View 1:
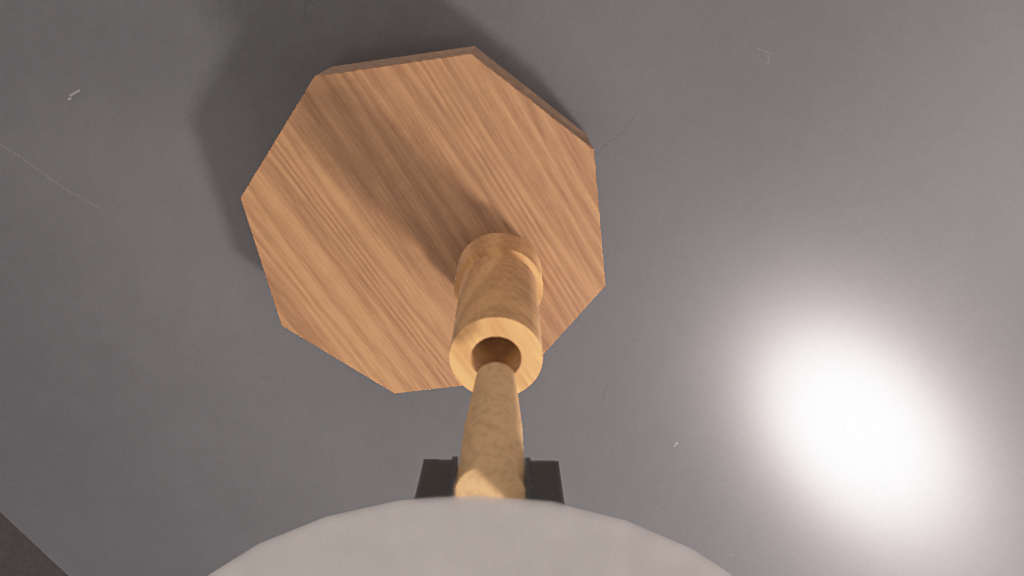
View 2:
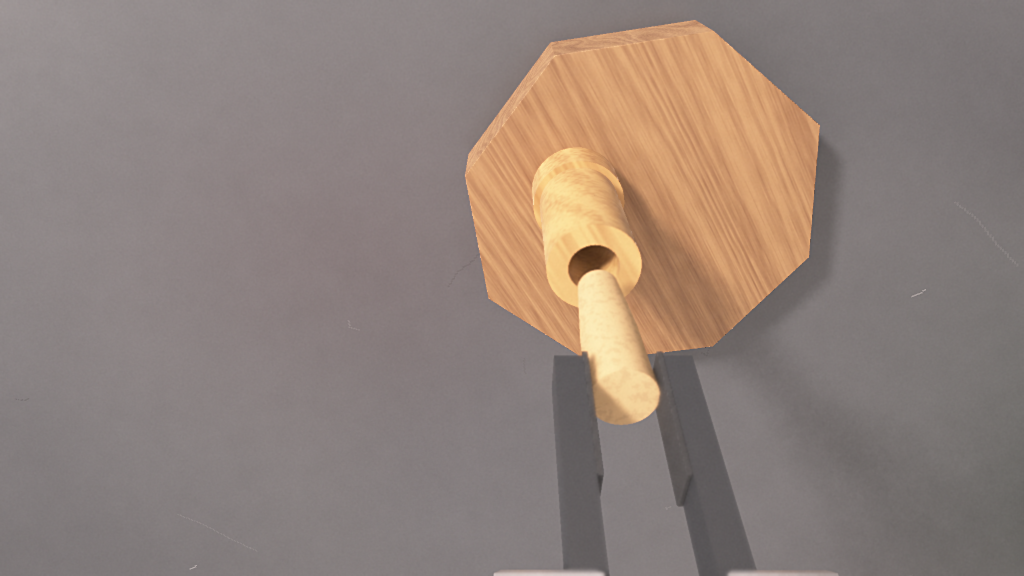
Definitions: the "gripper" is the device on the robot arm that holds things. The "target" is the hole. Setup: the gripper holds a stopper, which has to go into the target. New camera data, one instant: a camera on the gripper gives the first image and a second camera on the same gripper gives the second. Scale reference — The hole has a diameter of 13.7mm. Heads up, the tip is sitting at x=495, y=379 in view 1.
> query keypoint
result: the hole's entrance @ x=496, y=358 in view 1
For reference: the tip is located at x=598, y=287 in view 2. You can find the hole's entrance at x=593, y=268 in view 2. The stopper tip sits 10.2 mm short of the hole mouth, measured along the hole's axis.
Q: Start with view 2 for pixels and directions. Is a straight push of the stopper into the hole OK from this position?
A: Yes. It's lined up and straight, so slide it straight in.
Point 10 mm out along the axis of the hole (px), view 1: x=495, y=379
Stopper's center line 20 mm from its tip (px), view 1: x=493, y=427
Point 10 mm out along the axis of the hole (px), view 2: x=598, y=287
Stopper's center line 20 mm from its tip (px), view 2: x=608, y=333
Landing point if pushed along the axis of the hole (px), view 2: x=593, y=268
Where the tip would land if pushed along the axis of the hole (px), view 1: x=496, y=358
